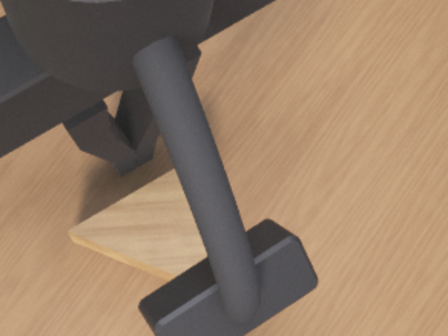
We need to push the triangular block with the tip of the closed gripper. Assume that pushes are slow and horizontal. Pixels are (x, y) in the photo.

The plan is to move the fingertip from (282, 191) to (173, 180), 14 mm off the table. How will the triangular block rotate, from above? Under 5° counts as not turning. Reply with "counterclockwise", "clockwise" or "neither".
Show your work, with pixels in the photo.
In the photo, it goes mostly left.
The center of mass is at (159, 230).
The push's line passes above the center of mass.
Pushing left, above the center of mass, turns it counterclockwise.
Answer: counterclockwise
